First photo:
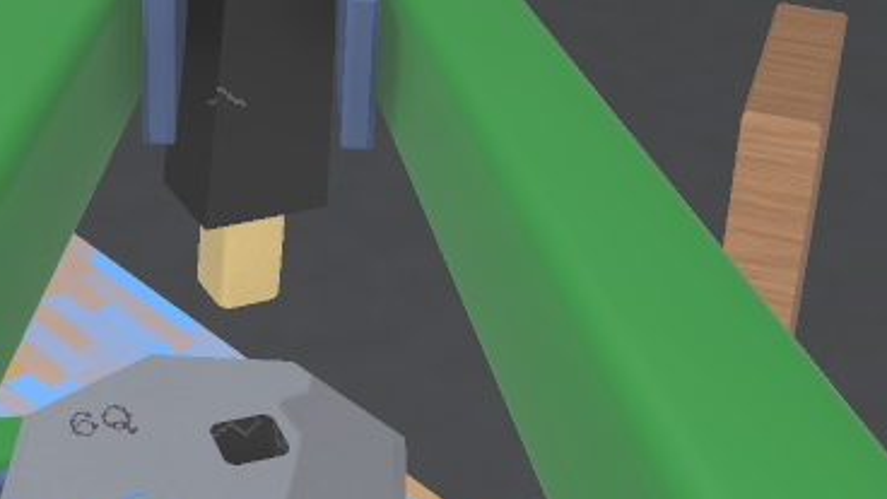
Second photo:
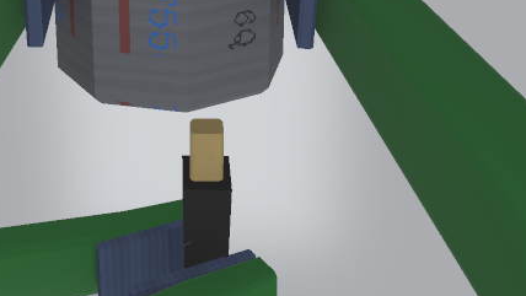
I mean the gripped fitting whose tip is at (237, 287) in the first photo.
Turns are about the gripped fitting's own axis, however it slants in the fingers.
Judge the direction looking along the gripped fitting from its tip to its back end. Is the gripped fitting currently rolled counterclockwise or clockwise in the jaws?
clockwise
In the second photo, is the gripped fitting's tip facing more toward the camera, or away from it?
toward
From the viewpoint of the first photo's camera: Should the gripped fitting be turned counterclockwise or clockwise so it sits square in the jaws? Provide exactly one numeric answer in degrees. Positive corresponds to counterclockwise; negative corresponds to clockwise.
-27
